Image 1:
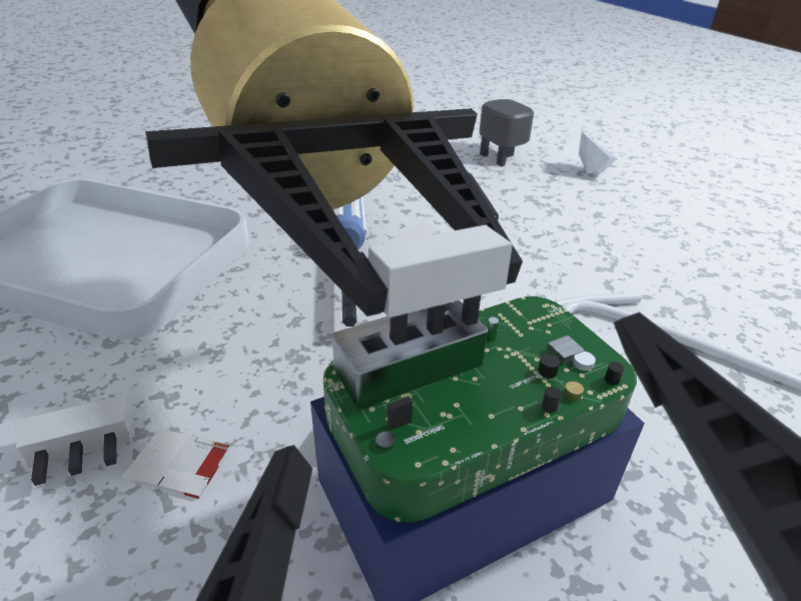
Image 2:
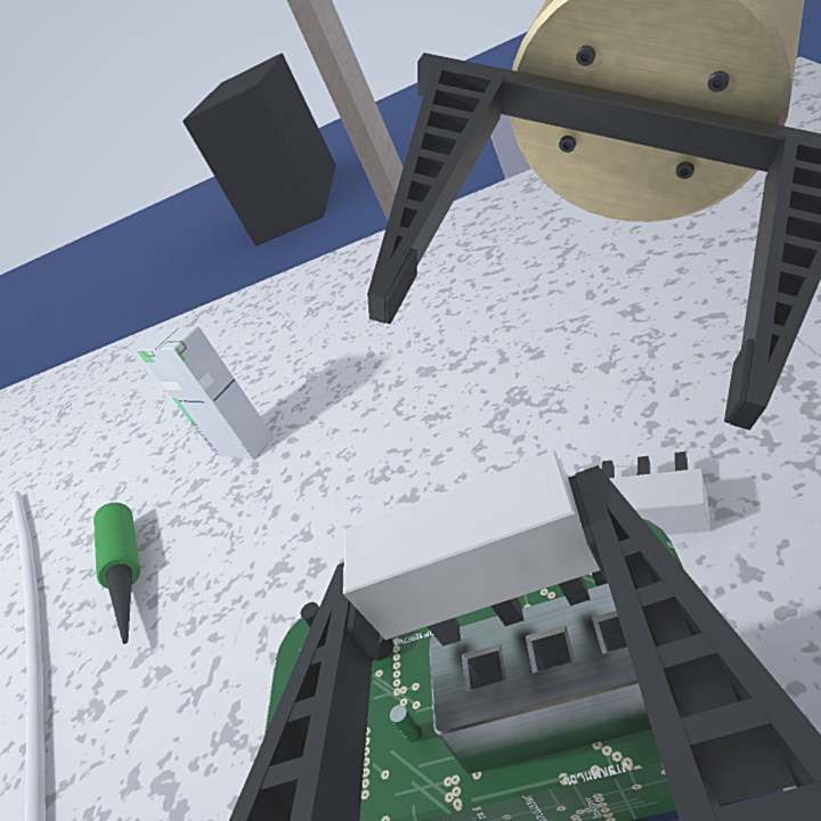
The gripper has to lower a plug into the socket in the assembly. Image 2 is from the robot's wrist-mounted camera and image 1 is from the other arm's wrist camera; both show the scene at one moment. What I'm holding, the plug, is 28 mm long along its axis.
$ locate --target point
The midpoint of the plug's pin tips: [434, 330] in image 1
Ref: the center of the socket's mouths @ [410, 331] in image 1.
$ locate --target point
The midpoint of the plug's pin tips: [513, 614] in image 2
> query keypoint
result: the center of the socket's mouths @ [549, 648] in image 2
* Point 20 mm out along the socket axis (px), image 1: [412, 276]
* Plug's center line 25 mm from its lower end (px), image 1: [440, 254]
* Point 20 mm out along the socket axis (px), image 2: [513, 576]
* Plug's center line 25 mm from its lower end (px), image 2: [456, 532]
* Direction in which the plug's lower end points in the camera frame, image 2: [0.44, 0.68, 0.58]
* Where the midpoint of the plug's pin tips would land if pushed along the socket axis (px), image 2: [518, 625]
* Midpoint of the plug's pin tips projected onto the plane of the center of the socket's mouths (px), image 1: [433, 339]

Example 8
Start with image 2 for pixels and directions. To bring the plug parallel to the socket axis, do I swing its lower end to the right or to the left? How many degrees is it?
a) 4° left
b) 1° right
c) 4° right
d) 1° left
a

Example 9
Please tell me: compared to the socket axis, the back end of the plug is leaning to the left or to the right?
Left

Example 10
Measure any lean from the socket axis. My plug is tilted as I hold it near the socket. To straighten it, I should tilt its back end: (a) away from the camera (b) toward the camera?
a

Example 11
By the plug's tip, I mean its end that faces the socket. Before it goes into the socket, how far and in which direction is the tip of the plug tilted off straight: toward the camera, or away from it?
3° away from the camera

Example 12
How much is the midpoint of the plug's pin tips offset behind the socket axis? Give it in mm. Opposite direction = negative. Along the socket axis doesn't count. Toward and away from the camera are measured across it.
7.1

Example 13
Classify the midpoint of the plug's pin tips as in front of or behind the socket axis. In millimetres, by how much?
Behind, 7.1 mm

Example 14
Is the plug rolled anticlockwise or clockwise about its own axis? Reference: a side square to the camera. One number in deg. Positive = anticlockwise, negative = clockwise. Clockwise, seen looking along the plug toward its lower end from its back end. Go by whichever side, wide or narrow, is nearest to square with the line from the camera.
-20
